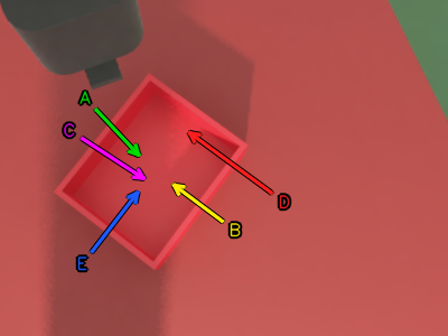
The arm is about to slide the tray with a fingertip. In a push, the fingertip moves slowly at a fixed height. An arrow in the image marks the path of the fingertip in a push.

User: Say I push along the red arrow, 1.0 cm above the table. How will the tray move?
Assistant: It slides, and turns counterclockwise by about 30° (seen from above).
